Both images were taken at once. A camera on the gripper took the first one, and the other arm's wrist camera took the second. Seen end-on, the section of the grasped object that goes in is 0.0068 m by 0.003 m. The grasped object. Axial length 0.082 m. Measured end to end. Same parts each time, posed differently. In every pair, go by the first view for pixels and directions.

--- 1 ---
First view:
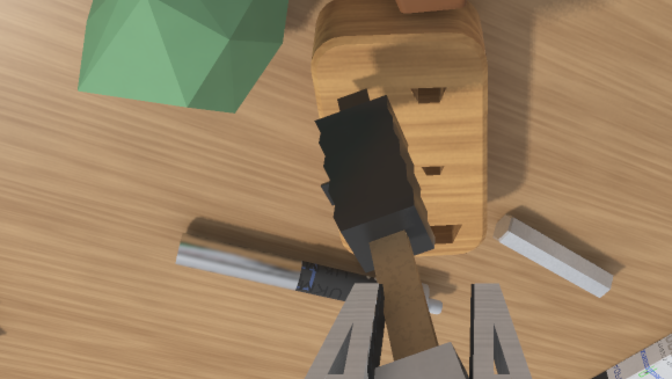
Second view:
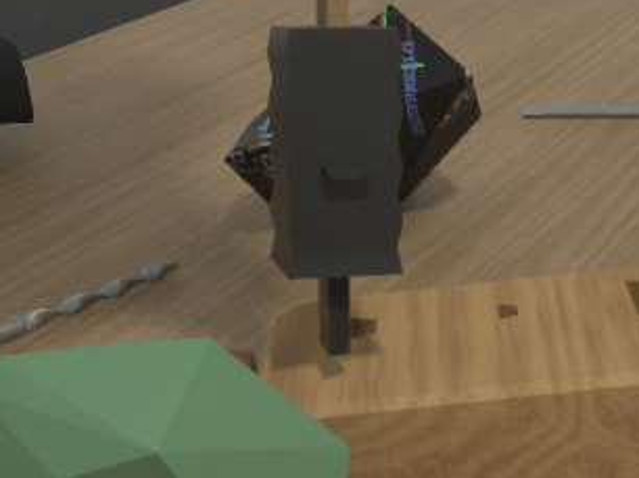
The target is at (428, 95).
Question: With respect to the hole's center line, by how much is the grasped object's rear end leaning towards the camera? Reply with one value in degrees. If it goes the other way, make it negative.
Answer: -6

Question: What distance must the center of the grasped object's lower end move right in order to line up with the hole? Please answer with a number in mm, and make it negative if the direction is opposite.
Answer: 16

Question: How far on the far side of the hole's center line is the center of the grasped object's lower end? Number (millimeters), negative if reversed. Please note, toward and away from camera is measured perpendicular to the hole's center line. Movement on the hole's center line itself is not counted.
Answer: -1

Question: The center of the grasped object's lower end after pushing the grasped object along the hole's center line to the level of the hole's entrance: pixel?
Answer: (354, 88)

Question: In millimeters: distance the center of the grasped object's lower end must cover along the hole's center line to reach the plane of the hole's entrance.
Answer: 4 mm

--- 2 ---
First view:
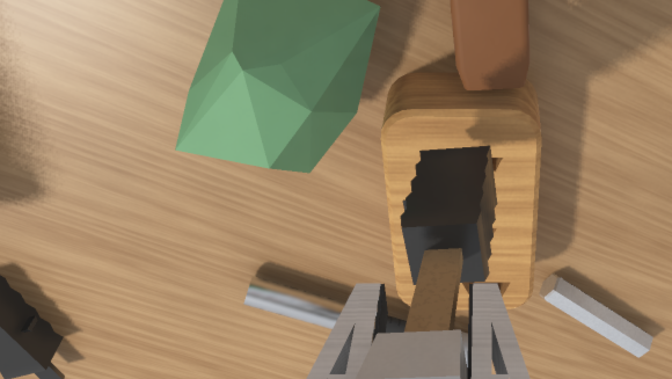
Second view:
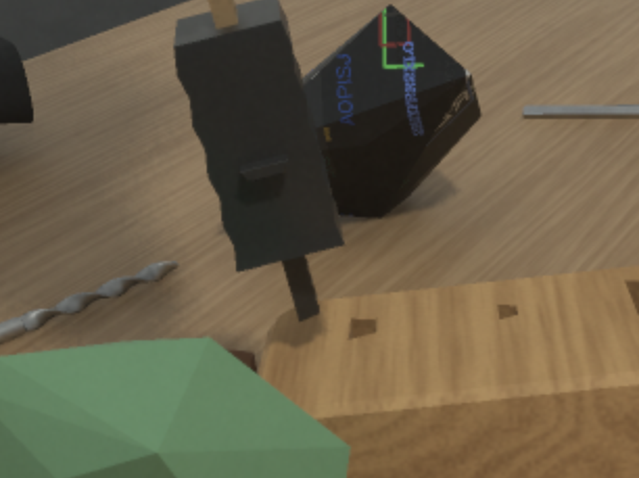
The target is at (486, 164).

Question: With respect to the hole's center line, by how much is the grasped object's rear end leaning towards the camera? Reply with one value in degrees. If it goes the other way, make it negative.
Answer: 6

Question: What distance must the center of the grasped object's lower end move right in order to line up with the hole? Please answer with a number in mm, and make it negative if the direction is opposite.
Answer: 5

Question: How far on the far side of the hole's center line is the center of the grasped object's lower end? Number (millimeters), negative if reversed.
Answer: -6

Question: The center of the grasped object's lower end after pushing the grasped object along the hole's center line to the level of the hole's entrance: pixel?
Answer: (464, 141)

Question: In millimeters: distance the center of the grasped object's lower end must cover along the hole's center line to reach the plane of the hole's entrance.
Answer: 6 mm

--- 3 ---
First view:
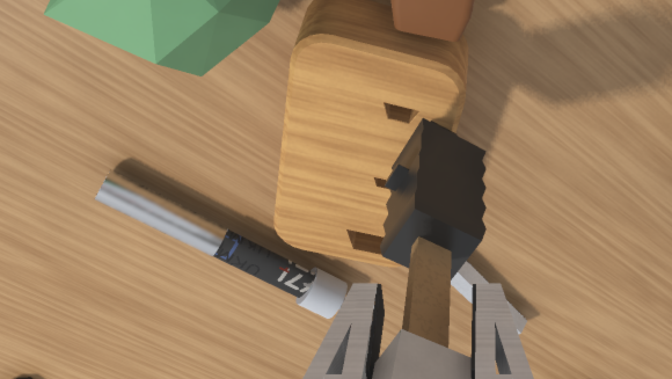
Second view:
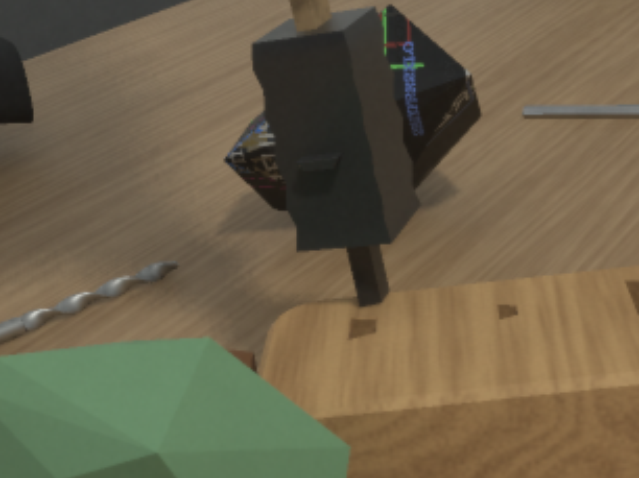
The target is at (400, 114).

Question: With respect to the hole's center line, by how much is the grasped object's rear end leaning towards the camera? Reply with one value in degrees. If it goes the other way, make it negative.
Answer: 5

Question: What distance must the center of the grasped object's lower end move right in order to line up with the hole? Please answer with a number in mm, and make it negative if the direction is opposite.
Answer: -9

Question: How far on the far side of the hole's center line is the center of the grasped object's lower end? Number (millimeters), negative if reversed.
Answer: 3

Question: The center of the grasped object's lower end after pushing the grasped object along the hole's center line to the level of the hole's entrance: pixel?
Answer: (440, 130)

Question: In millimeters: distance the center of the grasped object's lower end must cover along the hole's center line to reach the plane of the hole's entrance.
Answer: 0 mm
